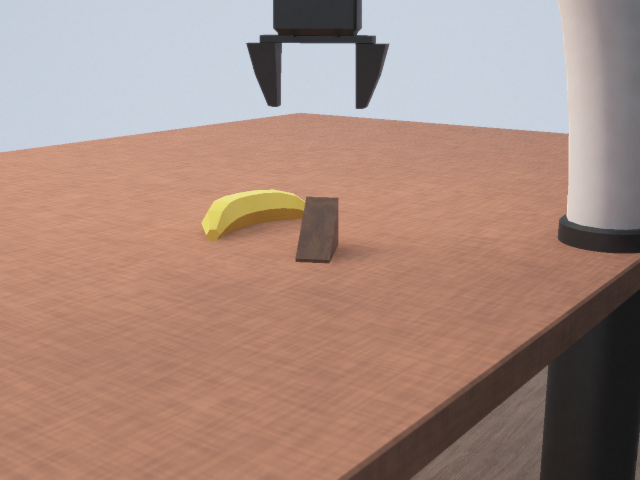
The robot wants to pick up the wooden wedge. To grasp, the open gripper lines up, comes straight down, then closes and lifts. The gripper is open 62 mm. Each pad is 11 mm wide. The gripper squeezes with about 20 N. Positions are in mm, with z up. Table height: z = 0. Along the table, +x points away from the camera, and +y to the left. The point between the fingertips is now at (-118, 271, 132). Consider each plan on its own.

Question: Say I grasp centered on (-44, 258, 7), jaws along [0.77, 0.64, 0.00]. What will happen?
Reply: It slips out as the fingers close.

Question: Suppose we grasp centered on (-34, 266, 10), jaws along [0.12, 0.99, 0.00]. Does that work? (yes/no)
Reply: yes

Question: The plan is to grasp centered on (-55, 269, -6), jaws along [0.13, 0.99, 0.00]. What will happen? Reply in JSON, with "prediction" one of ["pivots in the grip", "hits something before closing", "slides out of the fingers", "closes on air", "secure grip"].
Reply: {"prediction": "hits something before closing"}

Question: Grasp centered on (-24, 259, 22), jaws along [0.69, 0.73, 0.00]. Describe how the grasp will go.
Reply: A finger catches its edge, and pushes it aside.

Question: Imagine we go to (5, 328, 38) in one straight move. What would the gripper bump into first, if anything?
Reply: Nothing

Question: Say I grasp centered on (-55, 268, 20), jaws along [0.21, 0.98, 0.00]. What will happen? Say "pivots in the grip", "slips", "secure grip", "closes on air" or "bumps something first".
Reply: secure grip

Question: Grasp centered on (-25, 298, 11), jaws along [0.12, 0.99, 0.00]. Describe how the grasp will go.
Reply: A finger hits the wooden wedge on the way in.

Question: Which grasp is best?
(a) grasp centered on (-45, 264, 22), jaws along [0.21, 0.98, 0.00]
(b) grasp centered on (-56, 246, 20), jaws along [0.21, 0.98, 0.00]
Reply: (a)
